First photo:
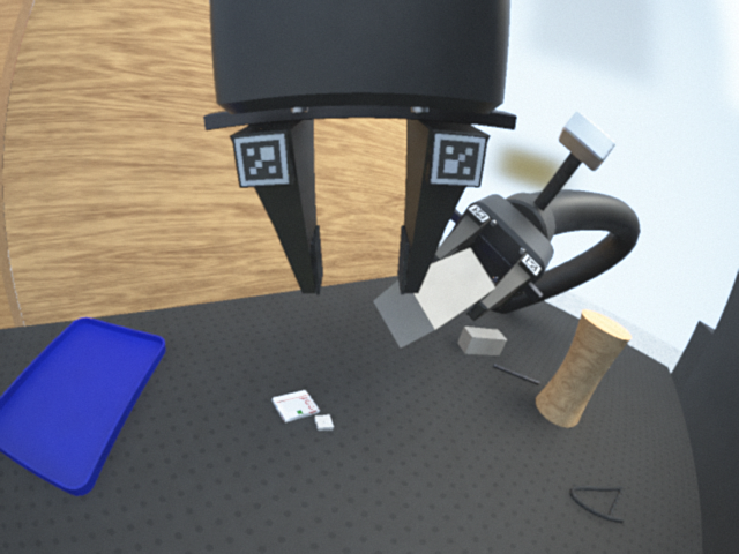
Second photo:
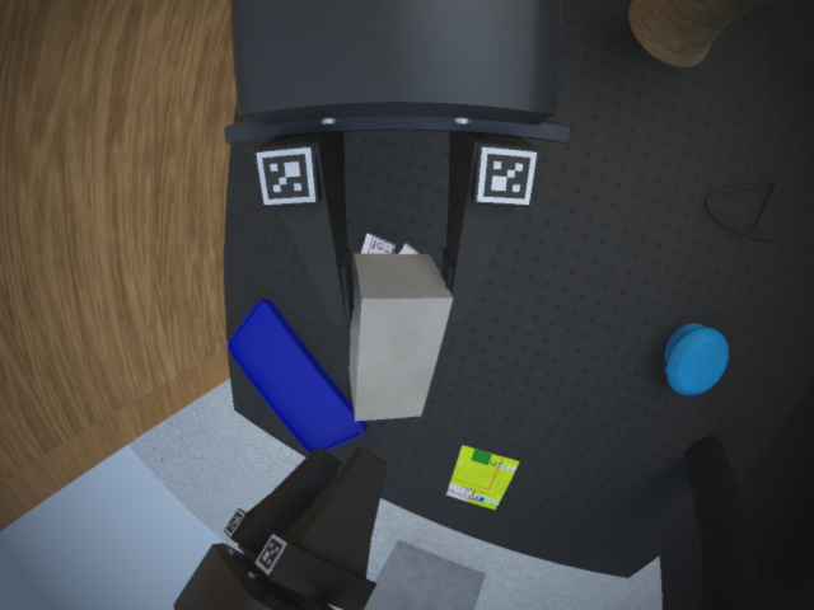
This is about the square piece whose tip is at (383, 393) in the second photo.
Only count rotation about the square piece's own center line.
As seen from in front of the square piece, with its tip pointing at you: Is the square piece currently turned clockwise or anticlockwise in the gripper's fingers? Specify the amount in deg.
11° clockwise
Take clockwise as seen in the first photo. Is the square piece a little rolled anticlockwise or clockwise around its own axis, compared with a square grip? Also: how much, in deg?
11° clockwise
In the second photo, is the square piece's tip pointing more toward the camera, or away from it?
away
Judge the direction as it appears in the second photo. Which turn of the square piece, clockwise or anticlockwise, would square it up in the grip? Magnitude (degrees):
11° clockwise
